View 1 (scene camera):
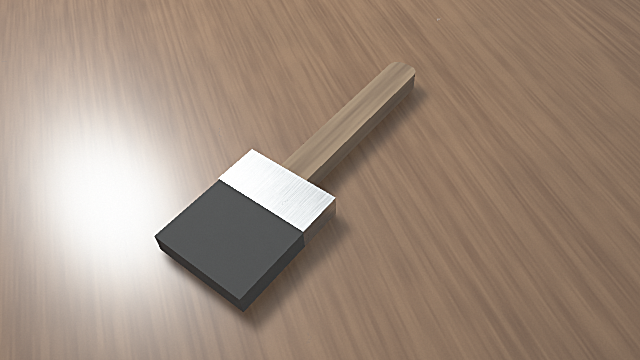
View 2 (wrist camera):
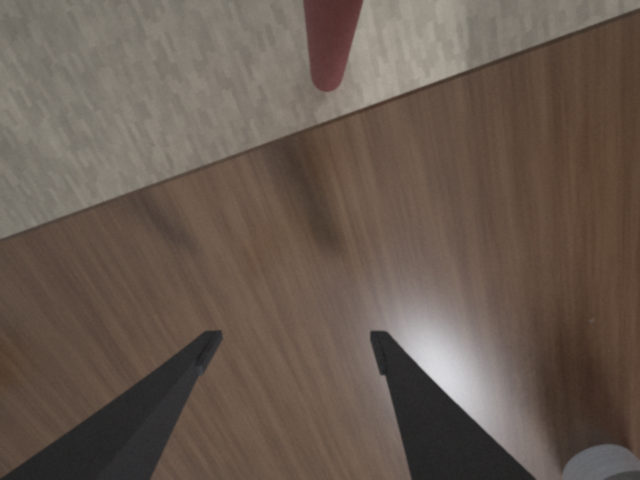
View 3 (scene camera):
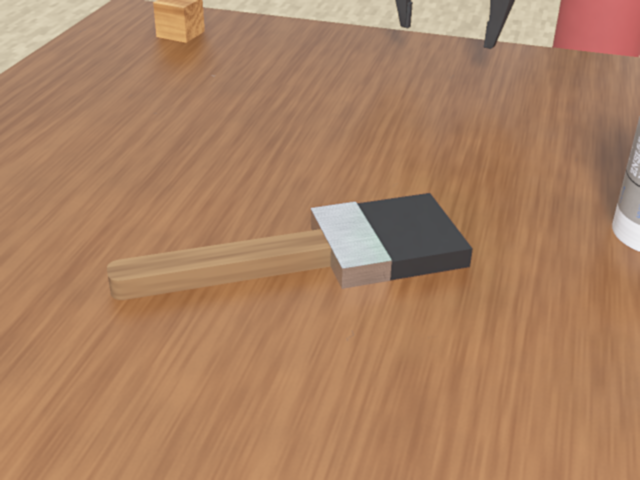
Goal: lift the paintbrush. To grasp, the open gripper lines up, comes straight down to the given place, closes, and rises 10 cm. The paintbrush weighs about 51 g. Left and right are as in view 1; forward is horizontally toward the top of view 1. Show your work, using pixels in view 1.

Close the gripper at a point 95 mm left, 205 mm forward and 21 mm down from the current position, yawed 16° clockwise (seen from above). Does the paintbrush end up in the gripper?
Open fingertips: (176, 252) and (301, 279)
Their height above the table: 6 mm
Way in: a finger hits the paintbrush at (171, 249).
Answer: No.
